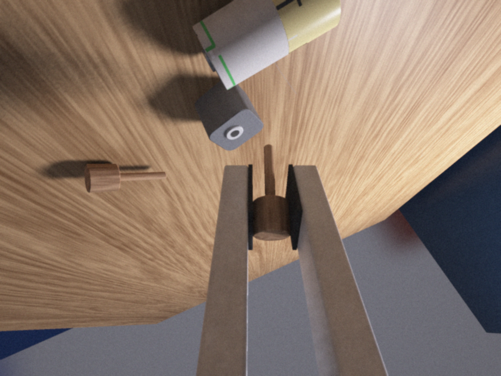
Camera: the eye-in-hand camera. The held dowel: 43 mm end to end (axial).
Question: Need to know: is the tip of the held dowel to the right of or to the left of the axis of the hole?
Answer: Right
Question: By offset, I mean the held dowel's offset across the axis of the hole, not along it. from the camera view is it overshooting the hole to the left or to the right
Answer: to the right
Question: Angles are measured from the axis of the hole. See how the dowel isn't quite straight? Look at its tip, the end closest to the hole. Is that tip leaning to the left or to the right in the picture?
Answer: Right
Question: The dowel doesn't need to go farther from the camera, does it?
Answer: Yes, it does.
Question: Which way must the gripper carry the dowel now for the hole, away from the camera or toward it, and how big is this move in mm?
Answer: Away from the camera, 2.1 mm.
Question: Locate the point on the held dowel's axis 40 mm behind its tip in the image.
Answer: (271, 228)
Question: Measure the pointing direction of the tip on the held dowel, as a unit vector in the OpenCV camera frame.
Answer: [0.00, -0.90, 0.43]
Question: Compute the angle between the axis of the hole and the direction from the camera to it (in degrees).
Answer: 55 degrees
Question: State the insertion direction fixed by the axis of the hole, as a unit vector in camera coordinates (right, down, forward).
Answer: [-0.40, -0.82, 0.40]
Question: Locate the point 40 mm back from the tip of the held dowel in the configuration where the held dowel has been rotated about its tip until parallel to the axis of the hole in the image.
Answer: (309, 220)
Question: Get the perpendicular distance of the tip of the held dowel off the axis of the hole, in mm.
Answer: 11.9 mm
